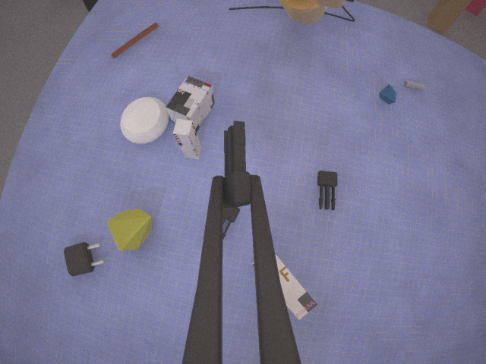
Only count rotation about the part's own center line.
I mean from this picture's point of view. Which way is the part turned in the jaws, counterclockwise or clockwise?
Clockwise
